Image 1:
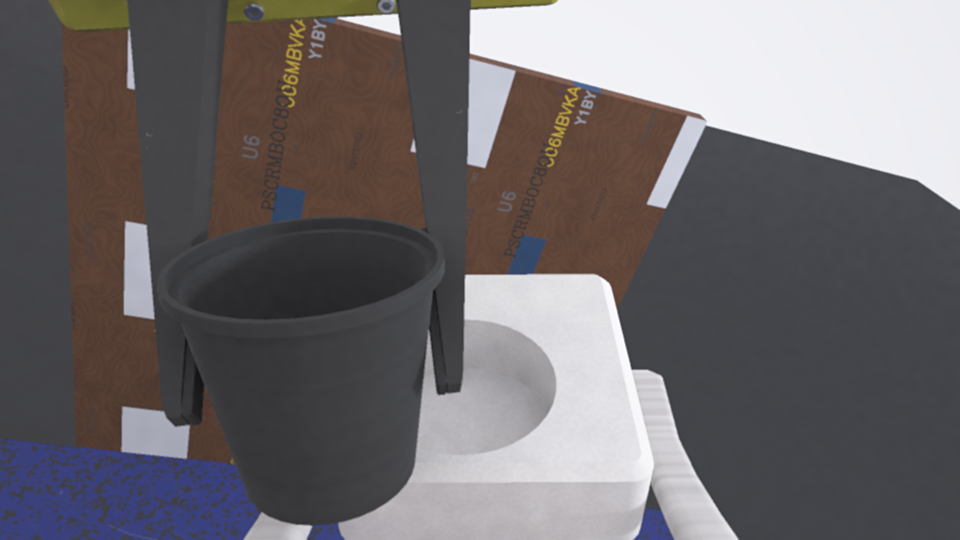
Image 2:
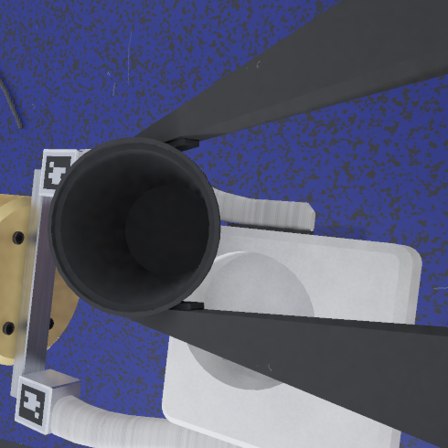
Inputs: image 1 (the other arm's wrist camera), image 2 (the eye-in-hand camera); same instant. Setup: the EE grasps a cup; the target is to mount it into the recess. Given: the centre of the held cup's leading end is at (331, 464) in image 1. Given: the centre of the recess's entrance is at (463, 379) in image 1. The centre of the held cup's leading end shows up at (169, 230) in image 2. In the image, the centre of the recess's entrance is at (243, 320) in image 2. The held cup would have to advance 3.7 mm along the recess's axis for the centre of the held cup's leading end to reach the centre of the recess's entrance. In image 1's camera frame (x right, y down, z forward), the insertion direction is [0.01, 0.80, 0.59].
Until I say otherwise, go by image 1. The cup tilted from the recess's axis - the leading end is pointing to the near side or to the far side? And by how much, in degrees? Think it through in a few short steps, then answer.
If it were straight, the cup would be seen about 39° from end-on
It's seen about 52° from end-on
Its rear end leans 52 - 39 = 13° to the far side, so its leading end points to the near side
Final answer: near side, 13 degrees
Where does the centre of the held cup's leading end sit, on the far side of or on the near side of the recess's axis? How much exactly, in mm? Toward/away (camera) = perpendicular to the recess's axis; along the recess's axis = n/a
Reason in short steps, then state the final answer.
Image 1: leading end at (331, 464), recess at (463, 379)
Image 2: leading end at (169, 230), recess at (243, 320)
Let g be the gap along the axis, d the offset away from image 1's camera, and s the offset to the right in image 1
s ≈ -25.4 mm
In image 1 it looks -13.1 mm out along the axis: 0.7 g + 0.71 d + 0.09 s = -13.1
In image 2 it looks 13.0 mm out along the axis: 0.37 g - 0.91 d + 0.21 s = 13.0
Solving: g = 3.5 mm, d = -18.7 mm
Final answer: near side, 18.7 mm
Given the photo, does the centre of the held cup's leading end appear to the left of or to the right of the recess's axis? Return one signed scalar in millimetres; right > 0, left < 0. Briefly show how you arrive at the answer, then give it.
Leading end at (331, 464), recess at (463, 379)
Gap along the axis ≈ 3.7 mm
Pushed straight in, it lands at (334, 478)
Its miss has a component of 138.7 px left
Scale that way ≈ 5.45 px/mm
Offset = 138.7 / 5.45 = 25.4 mm
Final answer: -25.4
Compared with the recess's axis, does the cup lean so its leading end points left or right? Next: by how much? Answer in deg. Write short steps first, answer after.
Leading end at (331, 464)
30 mm back along its center line: (312, 304)
If it were straight, that would be at (302, 330)
The difference has a component of 8.0 px right
At about 6.98 px/mm, that's 8.0 / 6.98 = 1.1 mm
Its rear end leans asin(1.1 / 30) = 2° that way, so its leading end points left
Final answer: left, 2 degrees
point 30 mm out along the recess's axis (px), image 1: (459, 256)
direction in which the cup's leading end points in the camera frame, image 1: [0.02, 0.92, 0.39]
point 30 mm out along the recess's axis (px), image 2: (194, 331)
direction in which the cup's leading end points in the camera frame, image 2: [0.39, 0.03, 0.92]
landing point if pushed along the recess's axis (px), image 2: (175, 230)
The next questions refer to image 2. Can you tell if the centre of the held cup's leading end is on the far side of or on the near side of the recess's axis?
far side
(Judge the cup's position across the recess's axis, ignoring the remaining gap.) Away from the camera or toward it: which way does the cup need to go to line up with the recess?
toward
